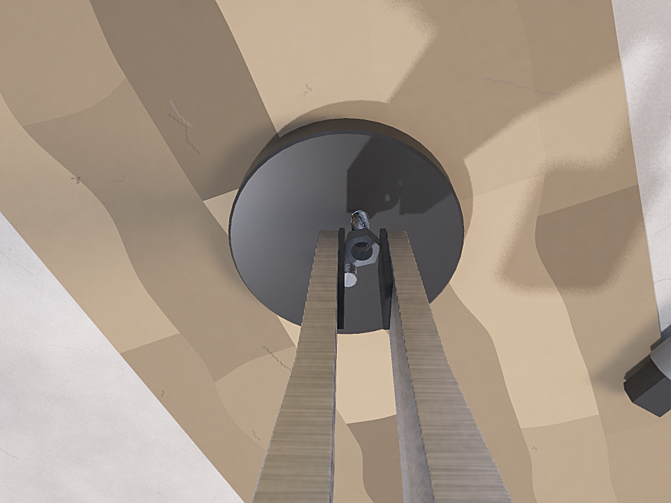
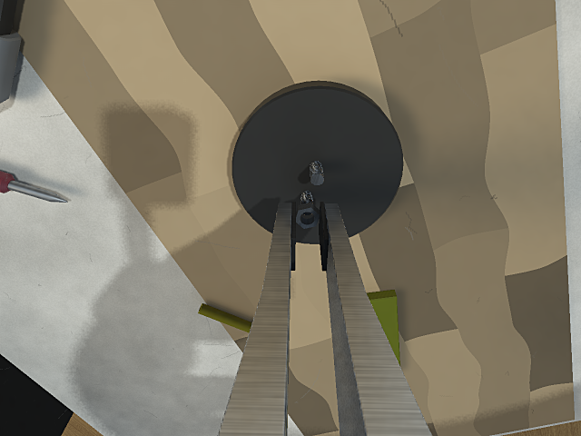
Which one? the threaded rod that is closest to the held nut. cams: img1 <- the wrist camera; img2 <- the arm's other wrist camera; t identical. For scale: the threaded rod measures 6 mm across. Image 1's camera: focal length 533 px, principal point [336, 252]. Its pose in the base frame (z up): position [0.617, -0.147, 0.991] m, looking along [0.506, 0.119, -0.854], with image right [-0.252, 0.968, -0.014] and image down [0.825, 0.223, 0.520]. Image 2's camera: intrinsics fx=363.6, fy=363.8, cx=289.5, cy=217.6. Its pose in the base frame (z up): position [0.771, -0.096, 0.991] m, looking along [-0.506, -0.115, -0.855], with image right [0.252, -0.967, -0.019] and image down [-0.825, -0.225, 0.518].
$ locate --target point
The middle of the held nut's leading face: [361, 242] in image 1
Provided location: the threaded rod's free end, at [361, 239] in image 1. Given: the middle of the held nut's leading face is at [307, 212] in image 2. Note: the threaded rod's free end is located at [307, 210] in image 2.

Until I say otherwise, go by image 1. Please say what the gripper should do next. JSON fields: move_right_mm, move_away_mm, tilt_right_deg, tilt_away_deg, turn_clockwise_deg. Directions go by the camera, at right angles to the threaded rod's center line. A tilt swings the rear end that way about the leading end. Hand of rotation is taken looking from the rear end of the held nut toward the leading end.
{"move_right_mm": 0.0, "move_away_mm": 0.1, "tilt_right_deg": 0, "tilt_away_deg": 0, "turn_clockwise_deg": 0}
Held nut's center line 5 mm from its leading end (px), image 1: [362, 251]
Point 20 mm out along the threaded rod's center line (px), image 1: [363, 276]
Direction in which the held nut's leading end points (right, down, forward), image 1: [0.01, -0.52, 0.85]
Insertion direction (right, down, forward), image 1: [0.01, -0.52, 0.85]
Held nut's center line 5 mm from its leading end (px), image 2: [307, 218]
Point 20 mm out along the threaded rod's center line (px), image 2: [308, 235]
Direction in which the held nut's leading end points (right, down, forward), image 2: [0.02, -0.52, 0.86]
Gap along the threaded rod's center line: 1.9 mm
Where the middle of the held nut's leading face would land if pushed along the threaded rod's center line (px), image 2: [307, 210]
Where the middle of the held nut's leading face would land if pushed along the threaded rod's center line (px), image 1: [361, 239]
